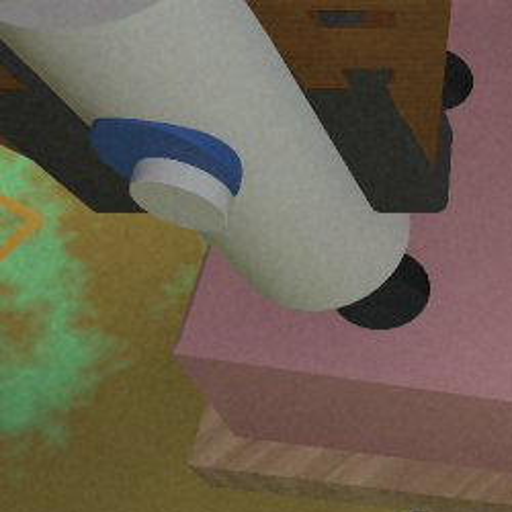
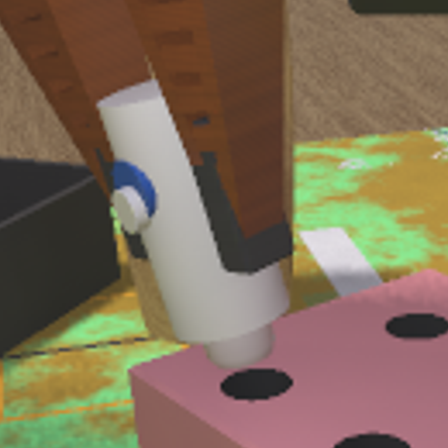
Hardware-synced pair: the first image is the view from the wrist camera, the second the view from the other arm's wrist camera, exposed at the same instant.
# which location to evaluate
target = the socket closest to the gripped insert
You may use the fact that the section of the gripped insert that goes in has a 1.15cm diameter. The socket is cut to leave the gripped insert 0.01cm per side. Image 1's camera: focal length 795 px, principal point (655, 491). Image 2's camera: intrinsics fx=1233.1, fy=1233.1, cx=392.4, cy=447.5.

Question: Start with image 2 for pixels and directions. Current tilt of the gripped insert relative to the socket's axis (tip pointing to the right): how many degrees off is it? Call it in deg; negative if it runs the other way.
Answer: +11.5
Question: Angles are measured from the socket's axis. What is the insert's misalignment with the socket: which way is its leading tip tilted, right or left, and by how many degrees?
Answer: Right, 11.5 degrees
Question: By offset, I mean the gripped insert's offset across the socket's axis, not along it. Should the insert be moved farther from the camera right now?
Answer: No
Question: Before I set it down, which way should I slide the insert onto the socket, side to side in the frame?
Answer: Right
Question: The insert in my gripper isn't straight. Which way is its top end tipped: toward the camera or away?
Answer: Away from the camera.
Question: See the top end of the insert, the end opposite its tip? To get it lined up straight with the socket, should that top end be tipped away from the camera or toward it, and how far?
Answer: Toward the camera, 4.1 degrees.
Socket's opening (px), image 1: (380, 287)
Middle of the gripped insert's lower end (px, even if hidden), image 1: (346, 262)
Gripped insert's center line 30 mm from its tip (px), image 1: (202, 67)
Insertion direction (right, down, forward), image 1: [-0.17, 0.34, 0.92]
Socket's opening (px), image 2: (256, 384)
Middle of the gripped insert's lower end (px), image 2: (244, 356)
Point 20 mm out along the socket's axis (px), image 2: (246, 266)
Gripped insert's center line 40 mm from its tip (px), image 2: (166, 111)
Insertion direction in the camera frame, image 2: [0.02, 0.87, 0.49]
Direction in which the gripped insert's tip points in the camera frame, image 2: [0.23, 0.87, 0.44]
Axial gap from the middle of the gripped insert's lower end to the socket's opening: 3.7 mm
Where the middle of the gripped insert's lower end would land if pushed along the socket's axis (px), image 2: (246, 376)
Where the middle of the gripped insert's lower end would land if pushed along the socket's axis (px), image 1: (351, 281)
